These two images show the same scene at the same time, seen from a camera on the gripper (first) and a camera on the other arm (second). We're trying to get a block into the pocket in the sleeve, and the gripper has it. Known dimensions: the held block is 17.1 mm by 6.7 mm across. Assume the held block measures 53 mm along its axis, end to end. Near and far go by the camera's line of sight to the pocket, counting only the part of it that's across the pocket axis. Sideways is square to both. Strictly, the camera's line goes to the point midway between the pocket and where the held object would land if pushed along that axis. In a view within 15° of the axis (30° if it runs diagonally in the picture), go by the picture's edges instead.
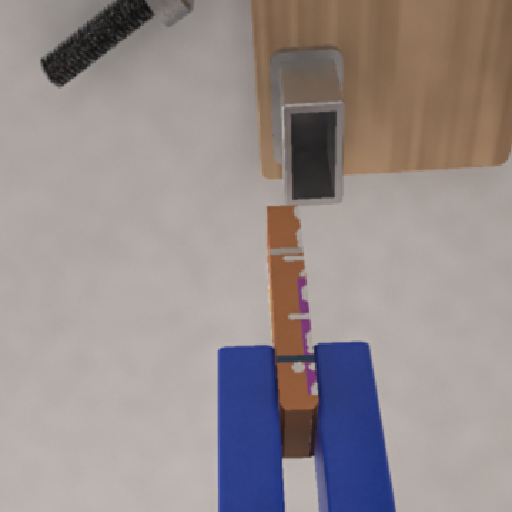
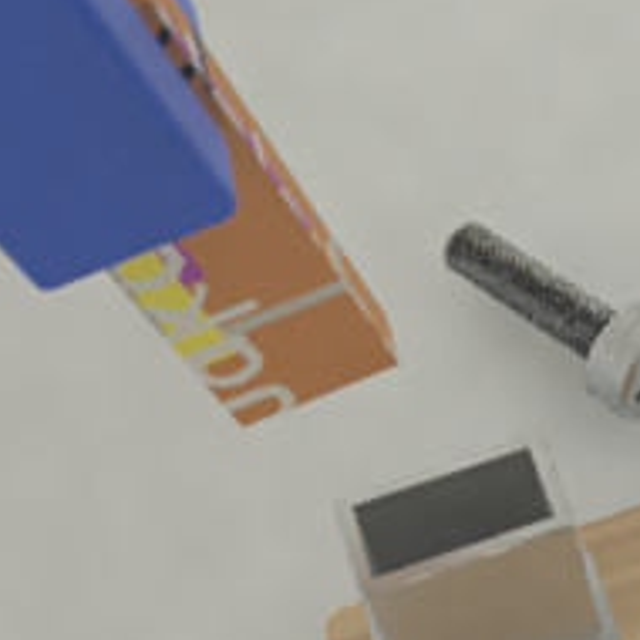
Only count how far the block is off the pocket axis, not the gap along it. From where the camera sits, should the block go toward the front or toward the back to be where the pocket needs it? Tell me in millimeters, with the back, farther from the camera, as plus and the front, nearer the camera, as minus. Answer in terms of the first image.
-7.7 mm
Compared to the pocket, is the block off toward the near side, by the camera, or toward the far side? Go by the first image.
Toward the far side, 7.7 mm.
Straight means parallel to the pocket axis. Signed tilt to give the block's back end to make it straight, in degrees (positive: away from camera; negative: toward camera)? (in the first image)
-10°
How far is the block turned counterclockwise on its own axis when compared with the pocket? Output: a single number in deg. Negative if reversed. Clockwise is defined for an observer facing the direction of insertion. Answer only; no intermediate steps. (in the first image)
-2
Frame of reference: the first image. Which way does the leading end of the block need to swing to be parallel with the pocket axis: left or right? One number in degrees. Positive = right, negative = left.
0
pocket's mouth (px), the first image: (313, 157)
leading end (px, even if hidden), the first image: (281, 234)
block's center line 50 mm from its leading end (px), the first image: (296, 419)
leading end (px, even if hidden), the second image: (319, 376)
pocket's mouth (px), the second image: (452, 511)
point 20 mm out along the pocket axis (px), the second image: (415, 402)
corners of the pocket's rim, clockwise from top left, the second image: (351, 505), (529, 446), (555, 516), (372, 578)
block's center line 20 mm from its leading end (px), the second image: (231, 261)
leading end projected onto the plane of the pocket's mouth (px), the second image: (361, 478)
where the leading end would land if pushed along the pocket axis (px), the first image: (279, 193)
